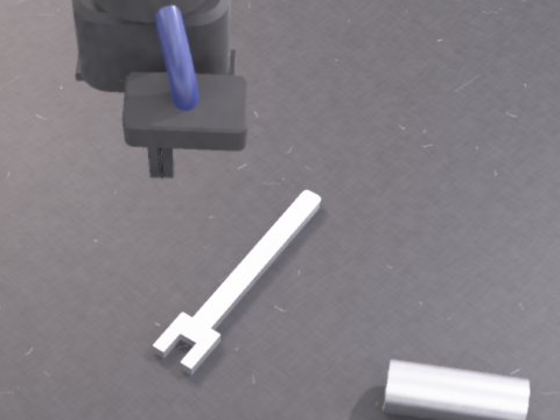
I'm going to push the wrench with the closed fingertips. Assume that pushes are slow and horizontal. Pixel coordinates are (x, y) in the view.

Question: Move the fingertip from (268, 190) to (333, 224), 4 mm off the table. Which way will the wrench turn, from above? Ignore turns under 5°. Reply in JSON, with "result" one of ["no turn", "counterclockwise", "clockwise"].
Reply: {"result": "clockwise"}
